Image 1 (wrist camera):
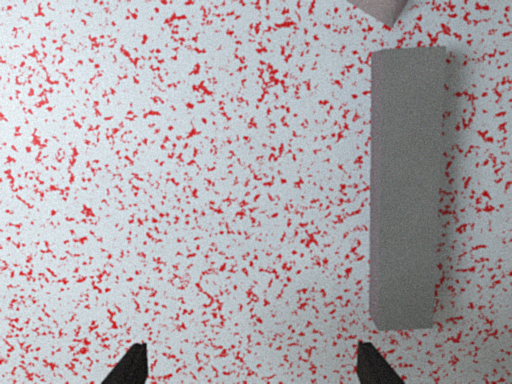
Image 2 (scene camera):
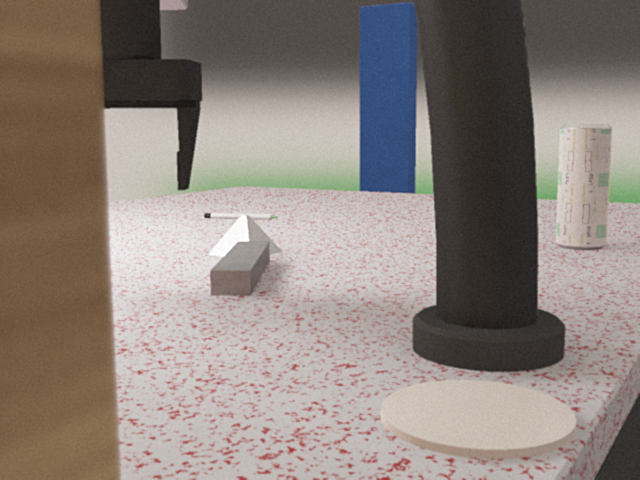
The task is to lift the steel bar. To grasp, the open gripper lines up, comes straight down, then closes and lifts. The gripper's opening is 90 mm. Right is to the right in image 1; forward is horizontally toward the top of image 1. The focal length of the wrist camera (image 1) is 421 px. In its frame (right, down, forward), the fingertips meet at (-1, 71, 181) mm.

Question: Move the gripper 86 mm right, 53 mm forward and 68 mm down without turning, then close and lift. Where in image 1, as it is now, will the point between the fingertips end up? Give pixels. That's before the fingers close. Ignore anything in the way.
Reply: (405, 199)

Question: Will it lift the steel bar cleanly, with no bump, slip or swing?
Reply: Yes.
